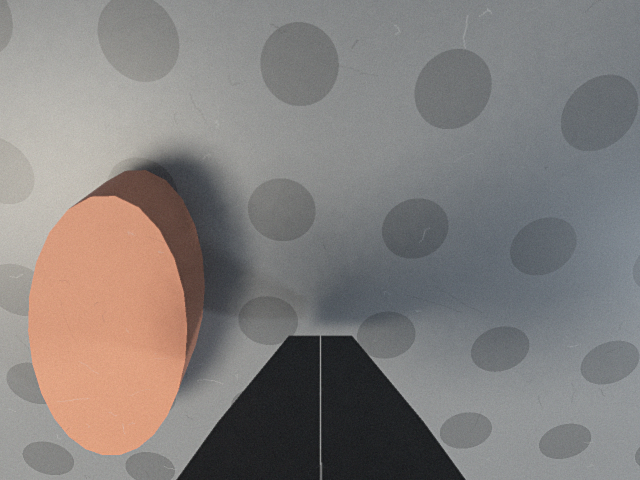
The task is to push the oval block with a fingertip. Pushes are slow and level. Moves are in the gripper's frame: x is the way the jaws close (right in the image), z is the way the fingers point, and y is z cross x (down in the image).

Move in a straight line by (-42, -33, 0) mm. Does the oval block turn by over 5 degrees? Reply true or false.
true
